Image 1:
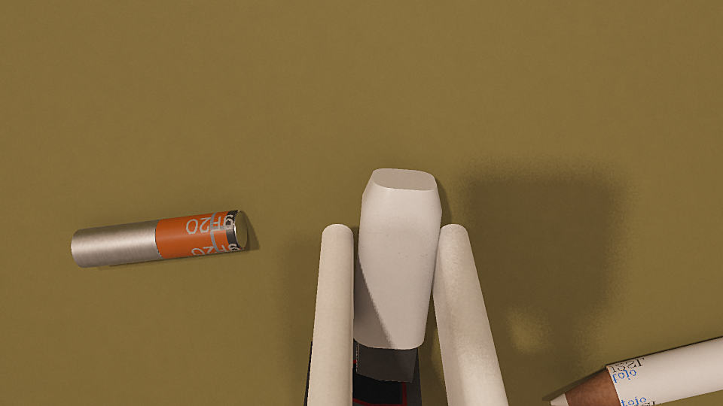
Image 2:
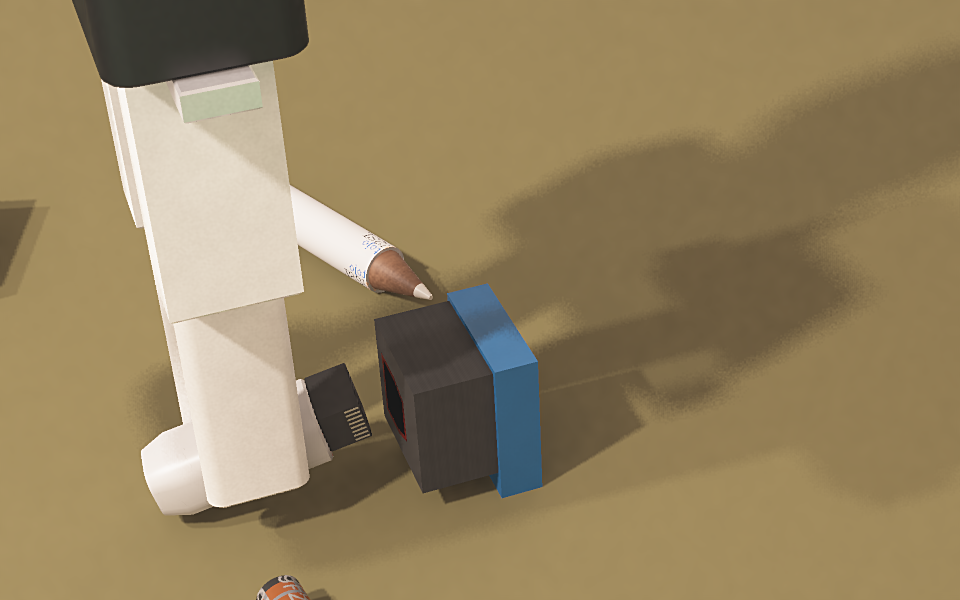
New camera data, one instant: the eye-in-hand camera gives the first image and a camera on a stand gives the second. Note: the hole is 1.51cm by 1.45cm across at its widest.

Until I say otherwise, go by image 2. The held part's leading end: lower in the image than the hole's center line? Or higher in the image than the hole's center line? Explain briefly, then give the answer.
Leading end at [359, 402], hole at [394, 401]
Gap along the axis ≈ 7.9 mm
Pushed straight in, it lands at [391, 394]
Its miss has a component of 7.7 px toward the top of the picture
Scale that way ≈ 4.2 px/mm
Offset = 7.7 / 4.2 = 1.8 mm
Answer: Higher
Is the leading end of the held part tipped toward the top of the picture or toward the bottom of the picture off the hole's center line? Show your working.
Leading end at [359, 402]
50 mm back along its center line: [161, 479]
If it were straight, that would be at [150, 456]
The difference has a component of 25.4 px toward the bottom of the picture
At about 4.31 px/mm, that's 25.4 / 4.31 = 5.9 mm
Its tail end leans asin(5.9 / 50) = 7° that way, so its leading end points toward the top of the picture
Answer: Up
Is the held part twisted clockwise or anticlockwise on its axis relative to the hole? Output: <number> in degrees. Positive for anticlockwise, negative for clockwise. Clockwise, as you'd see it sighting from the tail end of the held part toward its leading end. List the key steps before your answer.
Across its leading end, its midline runs from [350, 379] to [369, 424]
Matched to the hole, that would run from [350, 380] to [369, 424]
So it's rolled about 1° anticlockwise
Answer: 1
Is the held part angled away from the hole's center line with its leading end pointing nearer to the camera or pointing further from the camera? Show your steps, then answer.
If it were straight, the held part would be seen about 81° from end-on
It's seen about 92° from end-on
Its tail end leans 92 - 81 = 11° further from the camera, so its leading end points nearer to the camera
Answer: Nearer
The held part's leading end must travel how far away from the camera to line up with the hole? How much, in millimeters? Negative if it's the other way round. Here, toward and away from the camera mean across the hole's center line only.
-1.1
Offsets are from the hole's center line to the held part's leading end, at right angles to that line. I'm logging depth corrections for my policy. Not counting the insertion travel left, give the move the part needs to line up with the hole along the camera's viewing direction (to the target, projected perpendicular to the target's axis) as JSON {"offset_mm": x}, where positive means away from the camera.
{"offset_mm": -1.1}
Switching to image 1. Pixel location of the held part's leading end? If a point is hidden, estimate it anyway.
[383, 363]
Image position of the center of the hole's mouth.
[375, 380]
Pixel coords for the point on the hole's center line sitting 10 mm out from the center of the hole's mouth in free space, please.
[375, 355]
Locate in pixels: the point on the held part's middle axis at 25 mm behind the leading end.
[392, 280]
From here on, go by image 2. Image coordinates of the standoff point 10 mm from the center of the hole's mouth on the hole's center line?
[354, 411]
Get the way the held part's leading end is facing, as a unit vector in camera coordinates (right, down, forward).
[0.93, -0.36, 0.06]
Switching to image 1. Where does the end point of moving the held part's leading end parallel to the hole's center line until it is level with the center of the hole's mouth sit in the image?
[382, 382]
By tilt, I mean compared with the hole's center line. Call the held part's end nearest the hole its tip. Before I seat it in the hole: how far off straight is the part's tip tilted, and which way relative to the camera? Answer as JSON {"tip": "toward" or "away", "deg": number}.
{"tip": "toward", "deg": 13}
